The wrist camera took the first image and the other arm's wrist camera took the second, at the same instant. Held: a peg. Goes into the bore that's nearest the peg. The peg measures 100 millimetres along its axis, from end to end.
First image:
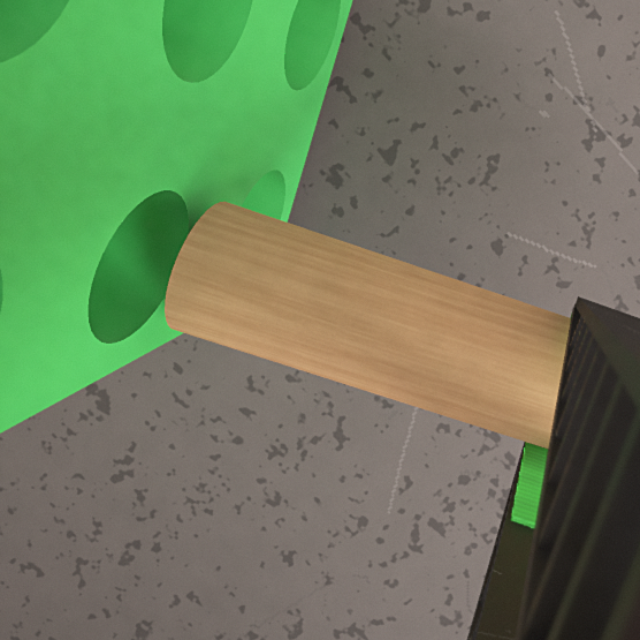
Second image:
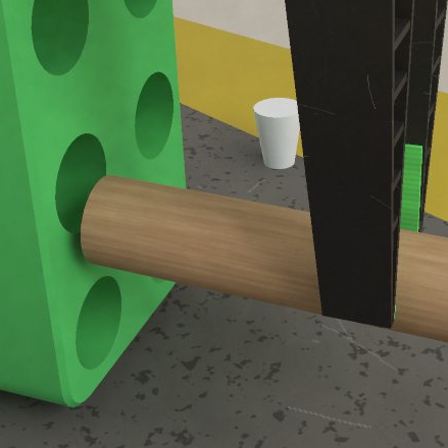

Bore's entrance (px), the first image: (142, 266)
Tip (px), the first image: (202, 265)
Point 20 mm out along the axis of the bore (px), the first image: (260, 306)
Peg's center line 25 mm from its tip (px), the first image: (339, 310)
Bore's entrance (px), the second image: (82, 183)
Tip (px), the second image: (102, 219)
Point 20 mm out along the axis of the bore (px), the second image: (150, 194)
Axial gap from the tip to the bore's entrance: 5.1 mm
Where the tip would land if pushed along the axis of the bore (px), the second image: (86, 216)
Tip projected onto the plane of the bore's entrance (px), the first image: (174, 255)
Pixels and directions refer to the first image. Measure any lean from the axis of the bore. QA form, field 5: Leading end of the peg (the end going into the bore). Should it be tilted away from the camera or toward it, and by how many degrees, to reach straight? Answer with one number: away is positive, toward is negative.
2.1°
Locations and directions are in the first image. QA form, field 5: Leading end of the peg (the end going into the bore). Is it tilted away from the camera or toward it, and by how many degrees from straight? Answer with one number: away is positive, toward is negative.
-2.1°
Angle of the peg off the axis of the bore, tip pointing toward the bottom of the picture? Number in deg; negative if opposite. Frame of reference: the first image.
0.9
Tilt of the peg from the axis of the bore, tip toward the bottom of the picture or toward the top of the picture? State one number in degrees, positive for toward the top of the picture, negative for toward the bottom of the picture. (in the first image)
-0.9
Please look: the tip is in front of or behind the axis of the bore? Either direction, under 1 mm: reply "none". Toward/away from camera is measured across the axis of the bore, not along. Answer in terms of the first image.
Behind
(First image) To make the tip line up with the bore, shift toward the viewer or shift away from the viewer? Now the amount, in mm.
9.4 mm toward
